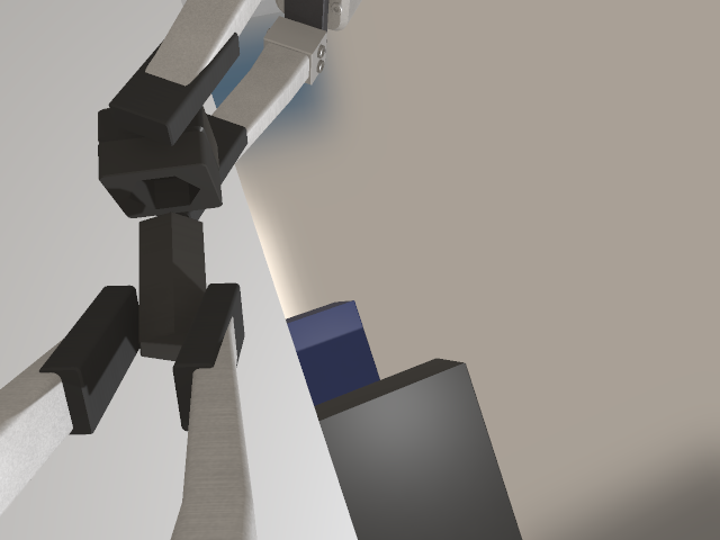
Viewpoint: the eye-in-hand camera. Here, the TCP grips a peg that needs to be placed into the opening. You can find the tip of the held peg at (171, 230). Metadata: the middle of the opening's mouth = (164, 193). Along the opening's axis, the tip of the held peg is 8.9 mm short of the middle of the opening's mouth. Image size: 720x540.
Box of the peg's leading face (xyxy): [140, 213, 201, 246]
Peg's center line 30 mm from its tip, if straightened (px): (176, 323)
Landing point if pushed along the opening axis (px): (169, 205)
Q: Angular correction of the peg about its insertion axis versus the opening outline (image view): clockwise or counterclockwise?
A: clockwise
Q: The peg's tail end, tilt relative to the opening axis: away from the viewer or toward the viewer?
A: Toward
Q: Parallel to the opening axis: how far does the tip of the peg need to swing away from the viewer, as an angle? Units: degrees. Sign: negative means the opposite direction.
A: -8
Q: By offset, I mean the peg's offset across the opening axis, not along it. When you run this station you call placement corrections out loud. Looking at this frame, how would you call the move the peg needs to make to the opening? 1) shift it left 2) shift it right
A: 1
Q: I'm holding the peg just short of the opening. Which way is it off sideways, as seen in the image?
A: Right.
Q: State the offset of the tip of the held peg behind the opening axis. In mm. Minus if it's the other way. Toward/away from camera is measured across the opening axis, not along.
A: 8
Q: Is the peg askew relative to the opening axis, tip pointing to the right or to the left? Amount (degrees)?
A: Right, 1 deg
